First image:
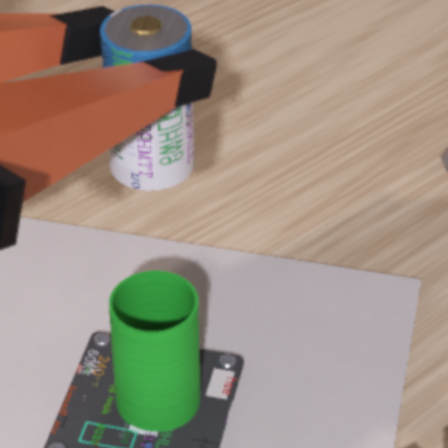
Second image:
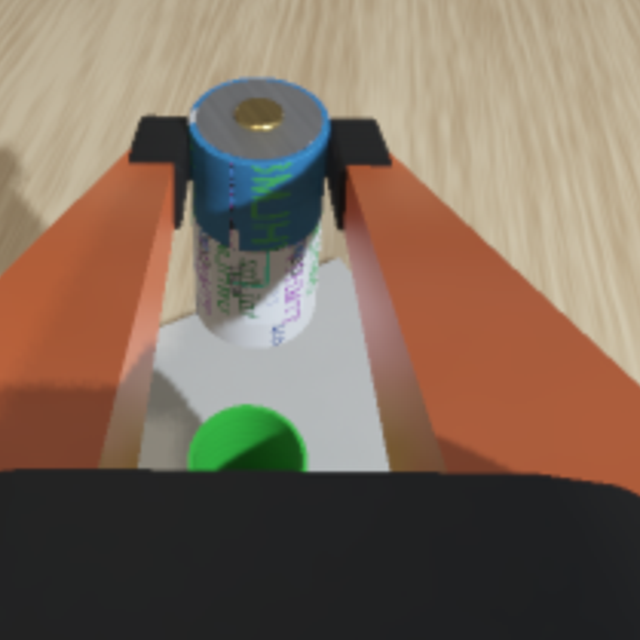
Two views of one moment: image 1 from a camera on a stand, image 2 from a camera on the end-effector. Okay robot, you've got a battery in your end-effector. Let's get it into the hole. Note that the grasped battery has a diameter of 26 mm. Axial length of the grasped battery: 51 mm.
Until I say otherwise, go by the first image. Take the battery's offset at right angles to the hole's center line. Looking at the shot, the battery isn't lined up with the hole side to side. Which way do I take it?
Left

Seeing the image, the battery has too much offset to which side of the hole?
The right

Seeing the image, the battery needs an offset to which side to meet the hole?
The left
